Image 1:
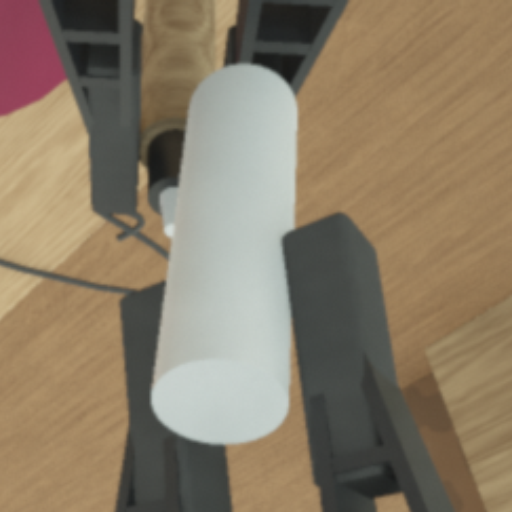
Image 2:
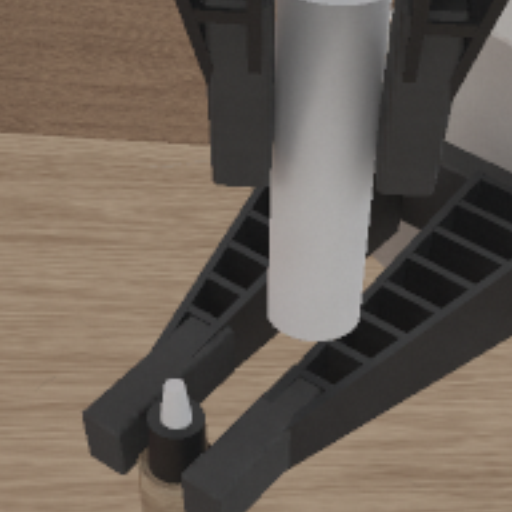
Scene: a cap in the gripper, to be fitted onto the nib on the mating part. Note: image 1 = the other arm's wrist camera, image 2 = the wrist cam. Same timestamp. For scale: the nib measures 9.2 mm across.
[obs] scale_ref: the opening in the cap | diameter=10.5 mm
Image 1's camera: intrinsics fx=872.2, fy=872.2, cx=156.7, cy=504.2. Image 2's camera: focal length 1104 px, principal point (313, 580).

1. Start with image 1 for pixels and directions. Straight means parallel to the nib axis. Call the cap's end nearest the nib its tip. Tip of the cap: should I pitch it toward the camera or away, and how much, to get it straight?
Toward, 5°
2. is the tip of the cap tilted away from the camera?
yes
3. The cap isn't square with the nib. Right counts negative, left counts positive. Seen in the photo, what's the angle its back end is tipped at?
4°
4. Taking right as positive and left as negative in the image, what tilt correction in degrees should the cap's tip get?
-4°
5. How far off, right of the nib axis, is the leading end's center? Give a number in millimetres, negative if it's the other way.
9.1
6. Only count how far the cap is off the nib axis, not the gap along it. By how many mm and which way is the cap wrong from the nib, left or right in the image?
9.1 mm right
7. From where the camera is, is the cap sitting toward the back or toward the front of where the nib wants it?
front
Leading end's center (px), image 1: (242, 113)
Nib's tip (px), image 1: (173, 230)
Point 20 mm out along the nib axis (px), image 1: (170, 341)
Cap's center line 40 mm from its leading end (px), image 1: (222, 363)
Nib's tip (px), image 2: (174, 385)
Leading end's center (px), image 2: (313, 314)
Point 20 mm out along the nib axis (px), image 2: (168, 269)
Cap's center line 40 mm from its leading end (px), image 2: (331, 28)
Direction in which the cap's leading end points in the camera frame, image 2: [-0.05, 0.66, 0.75]
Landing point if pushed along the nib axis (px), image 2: (312, 323)
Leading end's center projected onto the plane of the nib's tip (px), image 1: (242, 104)
